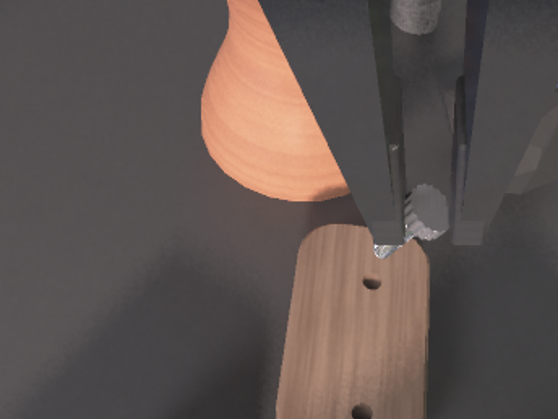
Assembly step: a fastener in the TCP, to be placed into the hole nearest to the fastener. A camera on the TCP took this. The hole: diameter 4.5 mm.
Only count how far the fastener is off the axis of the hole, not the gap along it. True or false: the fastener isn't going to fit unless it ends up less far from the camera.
False

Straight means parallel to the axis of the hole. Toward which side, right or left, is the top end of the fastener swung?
right
